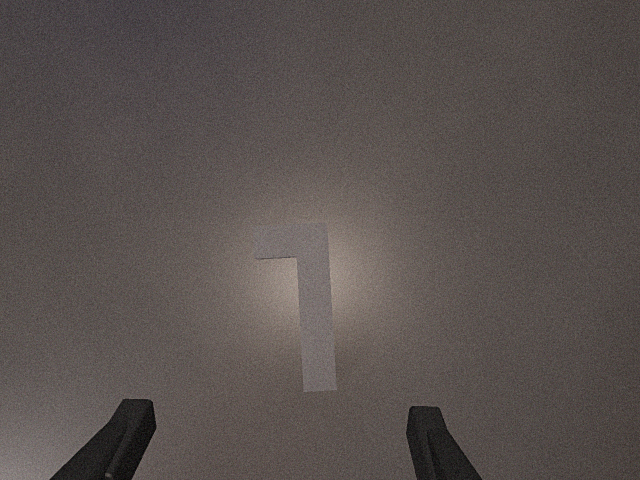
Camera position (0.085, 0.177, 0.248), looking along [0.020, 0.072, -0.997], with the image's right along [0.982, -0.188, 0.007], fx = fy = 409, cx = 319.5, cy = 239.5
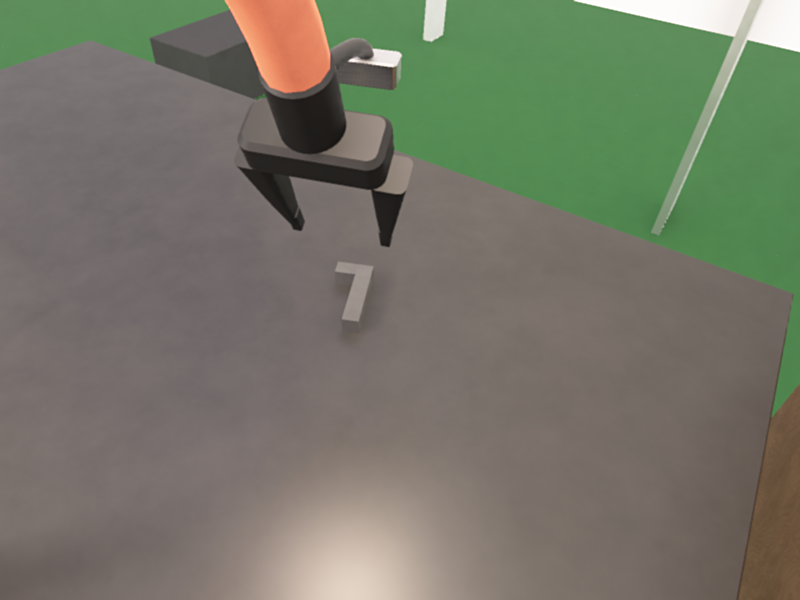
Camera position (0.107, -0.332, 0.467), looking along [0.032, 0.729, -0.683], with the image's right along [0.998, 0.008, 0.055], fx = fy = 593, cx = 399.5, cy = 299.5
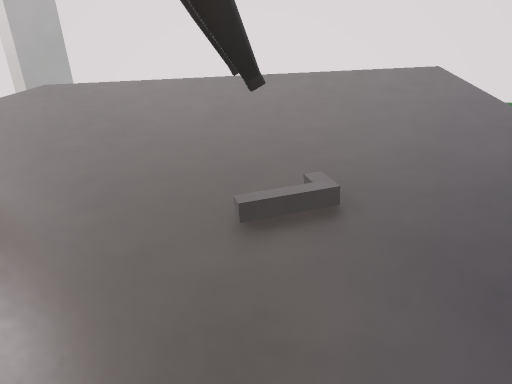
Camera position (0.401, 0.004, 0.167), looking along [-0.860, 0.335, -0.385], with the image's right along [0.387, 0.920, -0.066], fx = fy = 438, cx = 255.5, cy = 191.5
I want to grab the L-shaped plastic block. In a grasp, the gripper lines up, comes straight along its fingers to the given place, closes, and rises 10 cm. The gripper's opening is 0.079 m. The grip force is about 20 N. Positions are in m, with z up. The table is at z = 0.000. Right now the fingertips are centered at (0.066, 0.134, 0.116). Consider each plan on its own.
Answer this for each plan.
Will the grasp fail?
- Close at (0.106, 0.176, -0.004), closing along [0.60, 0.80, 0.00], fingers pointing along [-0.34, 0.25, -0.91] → Yes.
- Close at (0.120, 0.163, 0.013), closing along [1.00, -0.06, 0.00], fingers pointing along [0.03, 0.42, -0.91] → Yes.
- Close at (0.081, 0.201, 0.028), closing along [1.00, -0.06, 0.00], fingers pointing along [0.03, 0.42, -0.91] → Yes.
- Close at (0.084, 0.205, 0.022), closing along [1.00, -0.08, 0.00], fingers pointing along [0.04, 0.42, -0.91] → Yes.
